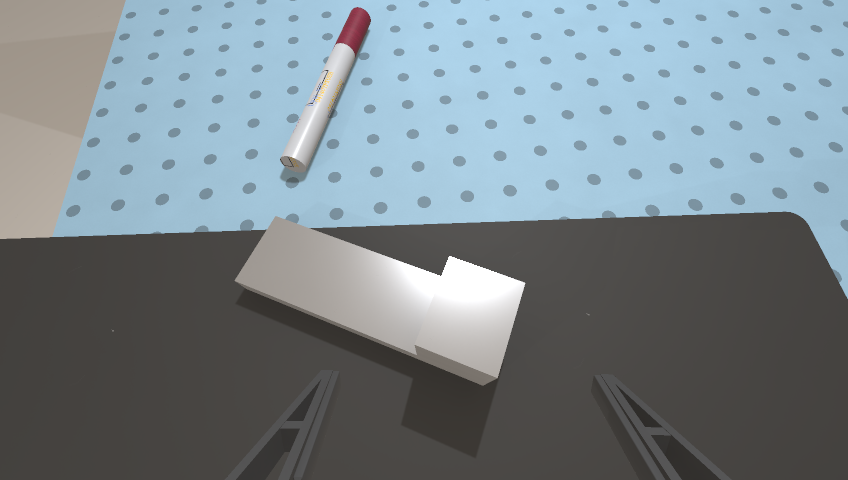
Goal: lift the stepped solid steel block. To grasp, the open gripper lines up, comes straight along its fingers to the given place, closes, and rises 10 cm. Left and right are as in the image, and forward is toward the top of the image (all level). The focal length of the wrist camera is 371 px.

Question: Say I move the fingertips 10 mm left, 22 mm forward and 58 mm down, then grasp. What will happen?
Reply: It swings in the fingers, since they grip too far from its center of mass.

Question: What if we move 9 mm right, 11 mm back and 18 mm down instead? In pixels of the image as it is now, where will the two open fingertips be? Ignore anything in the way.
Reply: (377, 419) and (605, 423)

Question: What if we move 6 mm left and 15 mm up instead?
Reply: (306, 374) and (592, 378)

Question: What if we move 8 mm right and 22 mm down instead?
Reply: (376, 384) and (588, 387)
